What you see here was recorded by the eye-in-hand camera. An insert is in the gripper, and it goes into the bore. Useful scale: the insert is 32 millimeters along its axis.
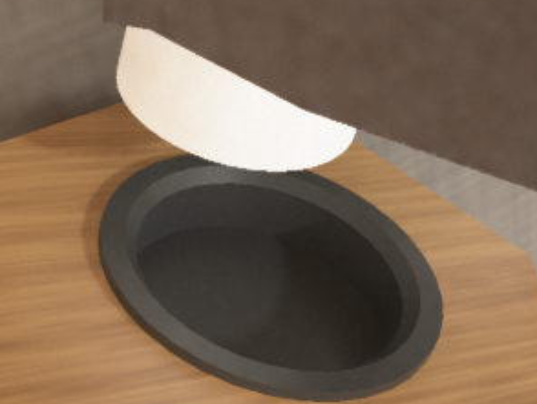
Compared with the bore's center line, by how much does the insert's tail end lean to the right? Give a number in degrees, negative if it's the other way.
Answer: -1
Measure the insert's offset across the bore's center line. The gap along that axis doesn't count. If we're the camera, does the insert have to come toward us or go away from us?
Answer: toward us
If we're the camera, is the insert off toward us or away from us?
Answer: away from us
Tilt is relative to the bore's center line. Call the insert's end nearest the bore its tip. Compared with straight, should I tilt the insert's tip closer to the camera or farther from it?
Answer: Closer to the camera.
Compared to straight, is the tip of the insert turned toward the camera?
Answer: No
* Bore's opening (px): (275, 256)
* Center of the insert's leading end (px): (238, 93)
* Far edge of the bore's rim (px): (294, 184)
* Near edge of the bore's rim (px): (251, 348)
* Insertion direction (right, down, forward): [-0.28, 0.89, 0.36]
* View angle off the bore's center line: 54 degrees
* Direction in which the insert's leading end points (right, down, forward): [-0.25, 0.88, 0.41]
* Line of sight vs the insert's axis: 59 degrees
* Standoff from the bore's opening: 14 mm
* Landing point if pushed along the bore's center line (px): (215, 167)
